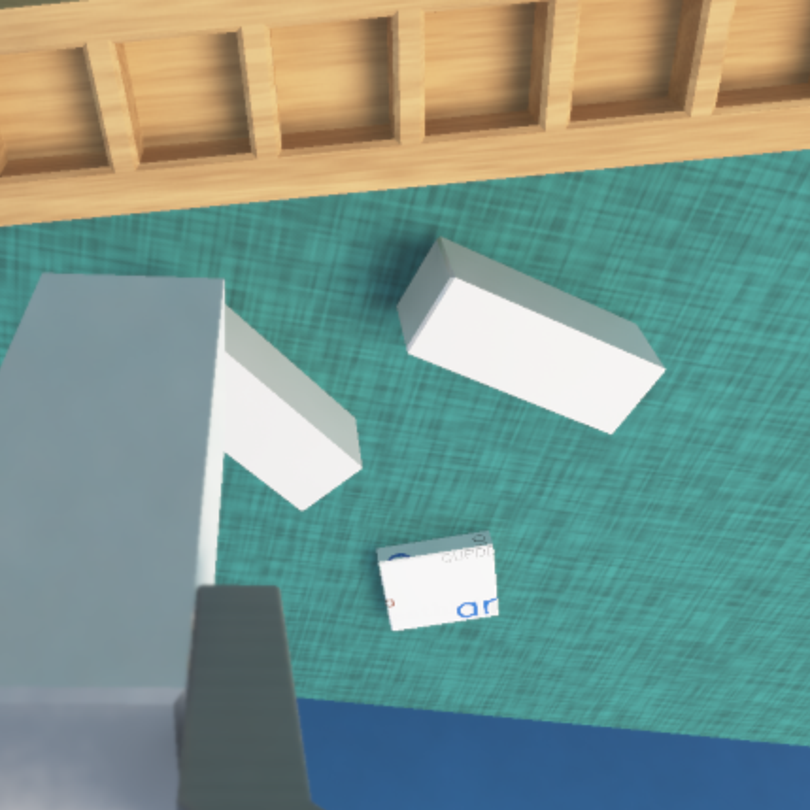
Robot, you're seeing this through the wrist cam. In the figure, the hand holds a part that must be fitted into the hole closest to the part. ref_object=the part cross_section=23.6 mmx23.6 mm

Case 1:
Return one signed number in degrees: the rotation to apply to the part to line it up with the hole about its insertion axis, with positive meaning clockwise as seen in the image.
-8
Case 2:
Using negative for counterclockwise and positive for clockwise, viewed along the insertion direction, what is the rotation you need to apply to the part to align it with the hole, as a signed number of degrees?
-8°
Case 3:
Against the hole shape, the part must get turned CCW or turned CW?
CCW
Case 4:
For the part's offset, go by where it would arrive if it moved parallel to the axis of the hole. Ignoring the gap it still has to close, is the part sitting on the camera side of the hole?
No
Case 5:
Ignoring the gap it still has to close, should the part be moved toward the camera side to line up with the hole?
Yes
